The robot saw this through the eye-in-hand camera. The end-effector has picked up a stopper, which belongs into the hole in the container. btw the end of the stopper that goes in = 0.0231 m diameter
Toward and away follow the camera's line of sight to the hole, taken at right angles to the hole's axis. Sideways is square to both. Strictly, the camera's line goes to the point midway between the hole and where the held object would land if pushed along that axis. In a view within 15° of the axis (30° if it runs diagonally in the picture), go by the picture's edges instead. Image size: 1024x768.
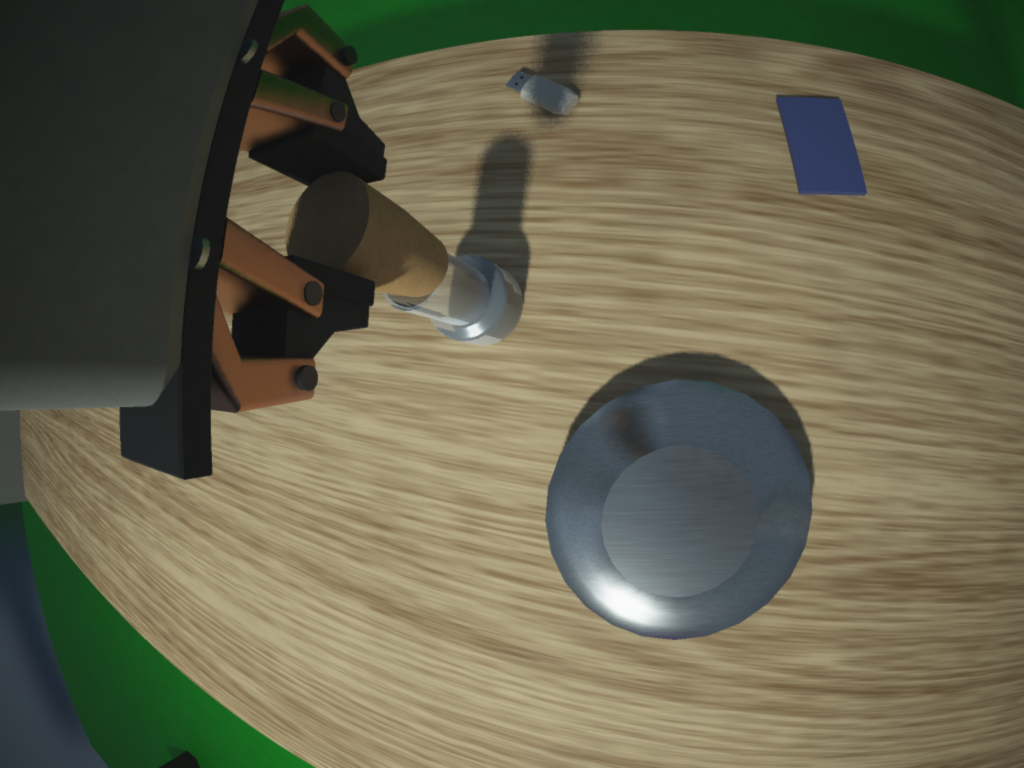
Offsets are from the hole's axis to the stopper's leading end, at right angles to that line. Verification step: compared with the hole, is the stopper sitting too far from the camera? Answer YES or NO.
NO
